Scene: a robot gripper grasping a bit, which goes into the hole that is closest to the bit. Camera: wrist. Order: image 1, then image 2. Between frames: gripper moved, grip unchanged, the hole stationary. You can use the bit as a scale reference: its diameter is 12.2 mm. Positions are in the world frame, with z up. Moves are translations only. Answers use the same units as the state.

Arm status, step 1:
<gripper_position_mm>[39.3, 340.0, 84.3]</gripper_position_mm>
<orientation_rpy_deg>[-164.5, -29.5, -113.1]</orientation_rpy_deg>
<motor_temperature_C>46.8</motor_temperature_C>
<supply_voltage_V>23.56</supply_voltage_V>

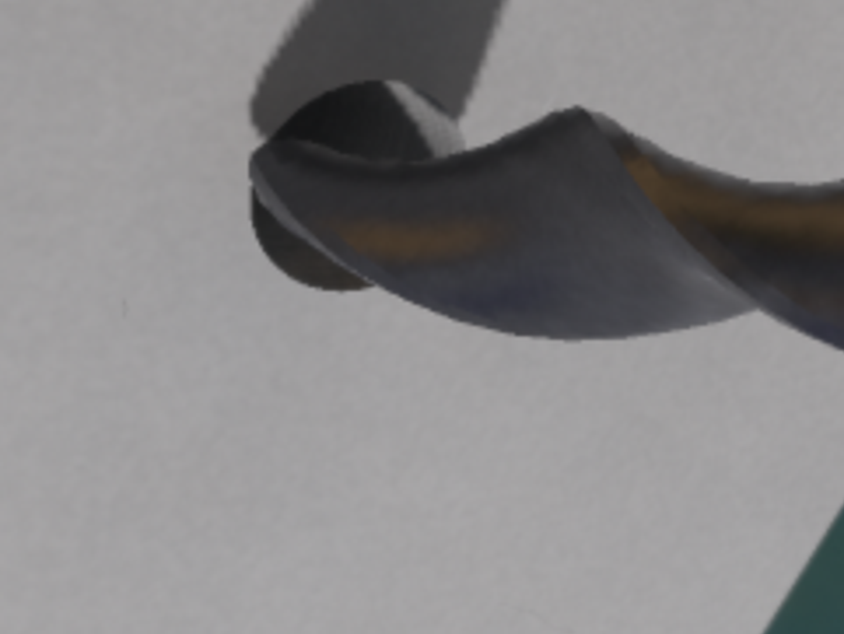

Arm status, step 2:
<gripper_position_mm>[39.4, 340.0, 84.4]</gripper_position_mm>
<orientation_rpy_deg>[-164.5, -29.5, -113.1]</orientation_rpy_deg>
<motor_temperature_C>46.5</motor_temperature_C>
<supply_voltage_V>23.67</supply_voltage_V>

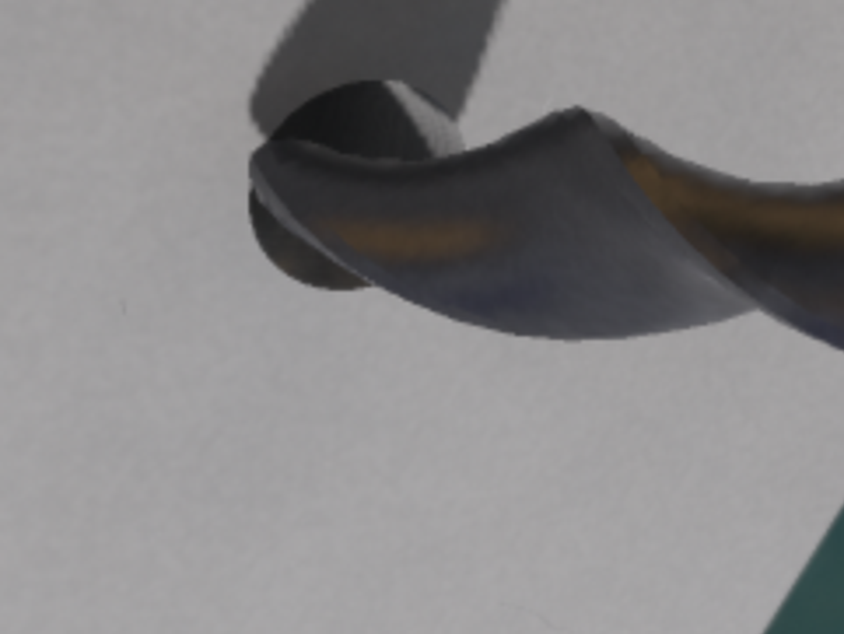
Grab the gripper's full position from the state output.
[39.4, 340.0, 84.4]
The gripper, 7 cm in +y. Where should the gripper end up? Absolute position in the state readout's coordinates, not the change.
[39.4, 410.0, 84.4]
